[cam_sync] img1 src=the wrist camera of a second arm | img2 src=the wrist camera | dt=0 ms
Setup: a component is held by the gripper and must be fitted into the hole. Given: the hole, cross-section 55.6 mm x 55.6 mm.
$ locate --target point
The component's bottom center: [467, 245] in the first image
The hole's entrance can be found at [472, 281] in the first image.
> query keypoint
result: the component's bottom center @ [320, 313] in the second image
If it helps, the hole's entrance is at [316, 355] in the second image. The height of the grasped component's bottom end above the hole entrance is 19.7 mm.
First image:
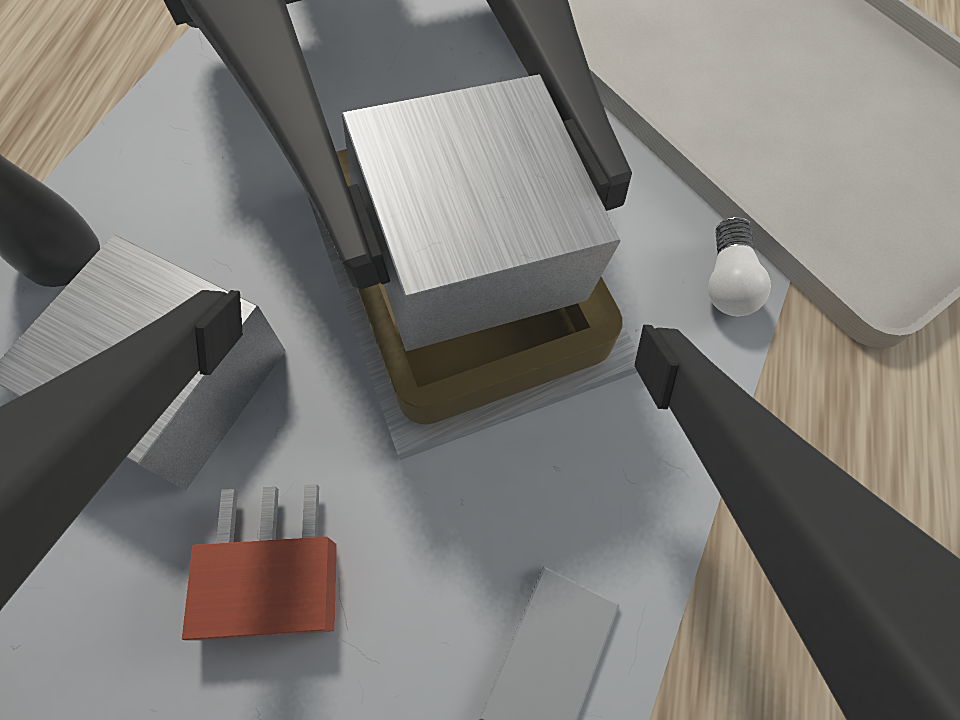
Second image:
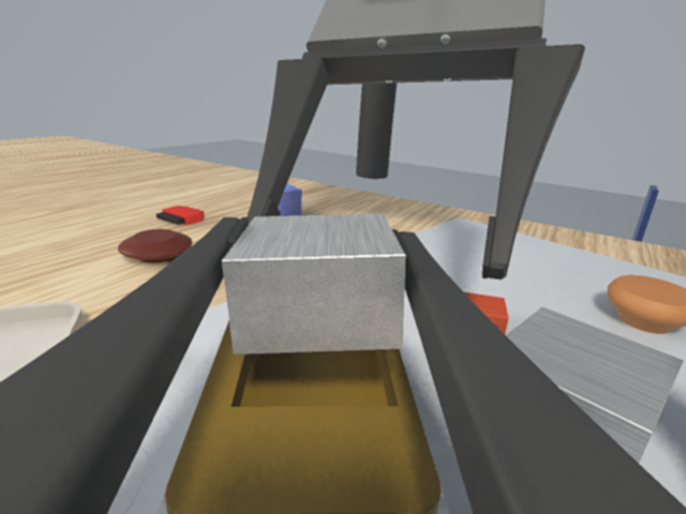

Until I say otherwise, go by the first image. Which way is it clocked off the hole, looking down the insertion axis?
Clockwise
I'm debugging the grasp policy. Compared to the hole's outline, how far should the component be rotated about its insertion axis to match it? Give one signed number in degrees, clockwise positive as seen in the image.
-2°
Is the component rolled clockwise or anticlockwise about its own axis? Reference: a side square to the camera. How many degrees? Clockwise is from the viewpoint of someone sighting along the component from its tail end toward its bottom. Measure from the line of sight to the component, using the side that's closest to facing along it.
Anticlockwise, 27 degrees
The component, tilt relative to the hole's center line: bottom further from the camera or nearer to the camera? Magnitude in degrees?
Further, 2 degrees
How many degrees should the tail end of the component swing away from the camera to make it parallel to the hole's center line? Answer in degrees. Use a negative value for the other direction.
+2
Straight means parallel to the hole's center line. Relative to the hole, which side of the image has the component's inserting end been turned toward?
Left
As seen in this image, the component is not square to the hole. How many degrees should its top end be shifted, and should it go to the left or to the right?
5 degrees, to the left
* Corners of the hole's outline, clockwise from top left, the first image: [361, 238], [519, 189], [590, 327], [417, 388]
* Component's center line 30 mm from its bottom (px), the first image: [478, 178]
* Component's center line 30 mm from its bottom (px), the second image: [317, 236]
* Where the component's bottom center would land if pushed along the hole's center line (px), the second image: [319, 357]
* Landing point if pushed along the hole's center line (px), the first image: [467, 280]
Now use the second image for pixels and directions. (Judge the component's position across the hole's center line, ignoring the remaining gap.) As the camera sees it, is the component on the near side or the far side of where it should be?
the near side
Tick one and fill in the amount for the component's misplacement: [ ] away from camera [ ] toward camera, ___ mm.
Toward camera, 0.8 mm
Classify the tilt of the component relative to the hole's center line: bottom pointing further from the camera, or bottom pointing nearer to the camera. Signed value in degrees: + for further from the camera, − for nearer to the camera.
-4
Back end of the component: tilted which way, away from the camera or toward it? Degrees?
Away from the camera, 4°
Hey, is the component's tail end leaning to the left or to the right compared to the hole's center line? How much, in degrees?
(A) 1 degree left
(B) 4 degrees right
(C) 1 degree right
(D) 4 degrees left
D
